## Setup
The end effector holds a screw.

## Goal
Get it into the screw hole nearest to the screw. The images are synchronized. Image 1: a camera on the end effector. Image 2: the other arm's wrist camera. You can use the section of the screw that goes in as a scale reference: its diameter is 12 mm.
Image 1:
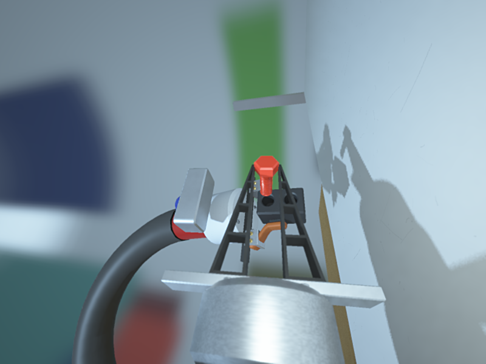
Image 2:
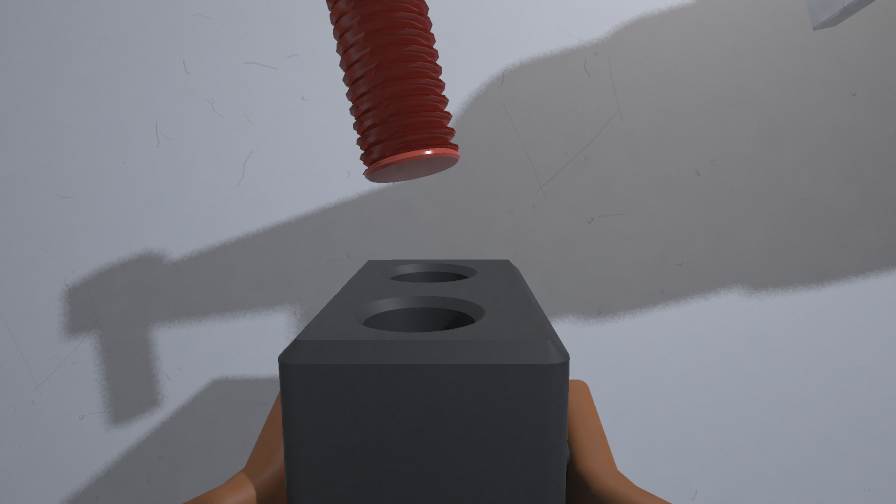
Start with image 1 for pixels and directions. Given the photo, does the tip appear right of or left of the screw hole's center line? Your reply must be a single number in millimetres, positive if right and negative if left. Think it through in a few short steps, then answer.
Tip at [266, 191], screw hole at [267, 199]
Gap along the axis ≈ 16.9 mm
Pushed straight in, it lands at [269, 199]
Its miss has a component of 1.5 px right
Scale that way ≈ 0.92 px/mm
Offset = 1.5 / 0.92 = 1.6 mm
=> 1.6
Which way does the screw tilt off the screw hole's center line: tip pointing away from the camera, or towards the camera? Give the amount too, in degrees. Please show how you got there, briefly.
Tip at [266, 191]
30 mm back along its center line: [266, 169]
If it were straight, that would be at [259, 175]
The difference has a component of 3.3 px away from the camera
At about 0.88 px/mm, that's 3.3 / 0.88 = 3.8 mm
Its rear end leans asin(3.8 / 30) = 7° that way, so its tip points towards the camera
=> Towards, 7 degrees
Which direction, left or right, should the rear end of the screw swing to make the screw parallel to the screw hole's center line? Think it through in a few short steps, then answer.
Tip at [266, 191]
30 mm back along its center line: [266, 169]
If it were straight, that would be at [259, 175]
The difference has a component of 8.7 px right
At about 1.13 px/mm, that's 8.7 / 1.13 = 7.7 mm
Its rear end leans asin(7.7 / 30) = 15° that way, so its tip points left
=> Left
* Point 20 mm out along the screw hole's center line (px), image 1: [263, 190]
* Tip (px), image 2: [413, 170]
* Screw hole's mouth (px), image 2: [419, 311]
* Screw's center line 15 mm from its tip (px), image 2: [387, 49]
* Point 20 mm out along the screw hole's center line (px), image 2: [416, 143]
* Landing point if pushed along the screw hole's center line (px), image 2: [415, 308]
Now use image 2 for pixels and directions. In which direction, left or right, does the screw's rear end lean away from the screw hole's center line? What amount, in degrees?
Left, 11 degrees
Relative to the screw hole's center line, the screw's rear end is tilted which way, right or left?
Left
